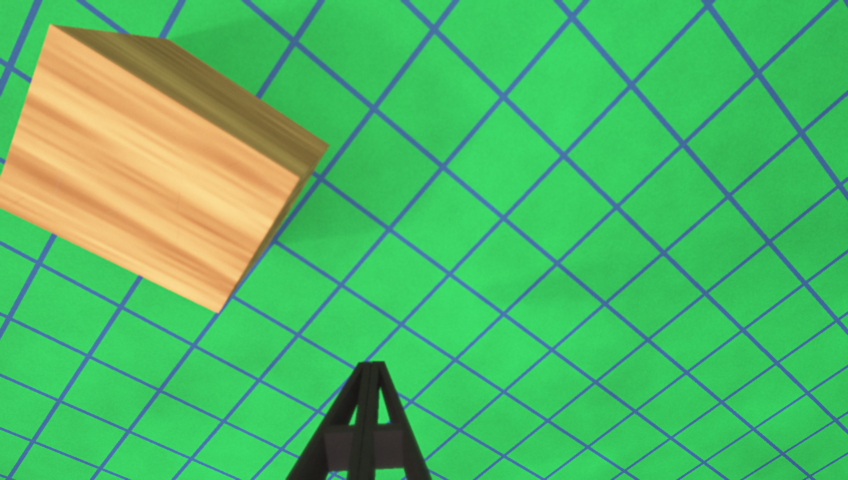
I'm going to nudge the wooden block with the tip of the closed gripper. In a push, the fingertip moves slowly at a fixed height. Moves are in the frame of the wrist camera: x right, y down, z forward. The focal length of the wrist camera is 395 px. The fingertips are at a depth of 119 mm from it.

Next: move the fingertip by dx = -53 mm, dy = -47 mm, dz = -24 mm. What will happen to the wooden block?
It slides, and turns clockwise by about 30° (seen from above).

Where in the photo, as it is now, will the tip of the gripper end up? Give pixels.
(138, 209)

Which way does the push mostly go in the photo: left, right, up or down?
left

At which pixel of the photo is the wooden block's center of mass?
(192, 168)
